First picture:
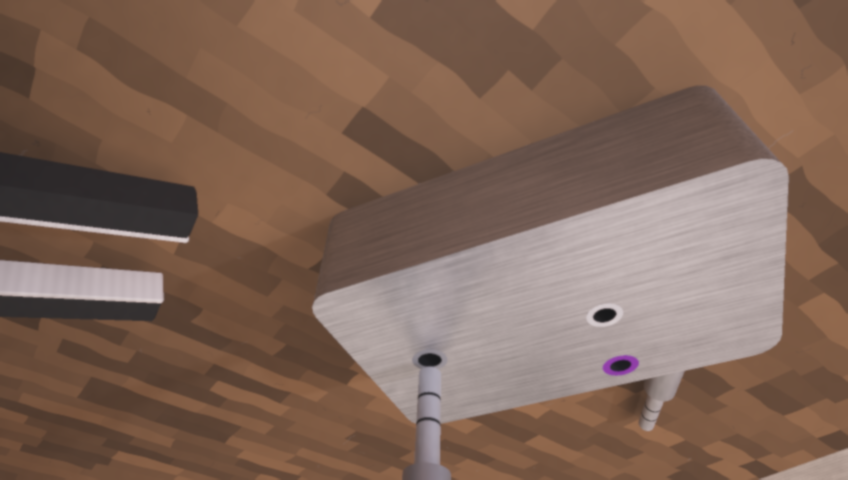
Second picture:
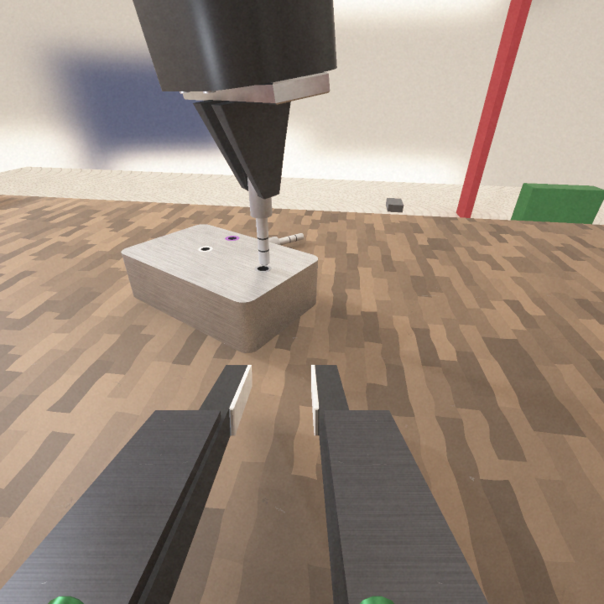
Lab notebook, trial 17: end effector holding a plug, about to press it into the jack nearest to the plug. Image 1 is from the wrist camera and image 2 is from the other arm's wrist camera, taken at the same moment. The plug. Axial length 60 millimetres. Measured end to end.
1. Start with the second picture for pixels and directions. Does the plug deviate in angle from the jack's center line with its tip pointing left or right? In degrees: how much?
Right, 1.0 degrees

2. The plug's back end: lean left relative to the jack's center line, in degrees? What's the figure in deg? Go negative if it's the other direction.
+1.0

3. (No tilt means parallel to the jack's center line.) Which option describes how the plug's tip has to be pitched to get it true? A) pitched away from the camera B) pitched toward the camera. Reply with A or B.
B

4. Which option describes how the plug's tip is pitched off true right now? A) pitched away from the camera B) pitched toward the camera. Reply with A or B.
A

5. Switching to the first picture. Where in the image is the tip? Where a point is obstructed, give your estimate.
(430, 370)

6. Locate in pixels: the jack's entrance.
(429, 360)

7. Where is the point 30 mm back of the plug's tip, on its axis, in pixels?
(426, 474)

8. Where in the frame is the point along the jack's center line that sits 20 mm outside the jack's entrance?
(430, 424)

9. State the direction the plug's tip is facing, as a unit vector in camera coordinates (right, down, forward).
[0.04, -0.64, 0.76]

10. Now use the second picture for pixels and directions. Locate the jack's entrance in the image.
(263, 268)

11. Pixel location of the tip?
(264, 263)

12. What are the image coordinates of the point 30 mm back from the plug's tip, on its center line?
(261, 214)

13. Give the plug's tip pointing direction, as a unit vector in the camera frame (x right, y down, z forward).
[0.00, 0.83, 0.56]

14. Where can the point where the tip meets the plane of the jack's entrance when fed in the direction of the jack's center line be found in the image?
(264, 268)

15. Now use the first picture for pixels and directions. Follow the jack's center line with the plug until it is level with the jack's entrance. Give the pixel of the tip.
(429, 362)
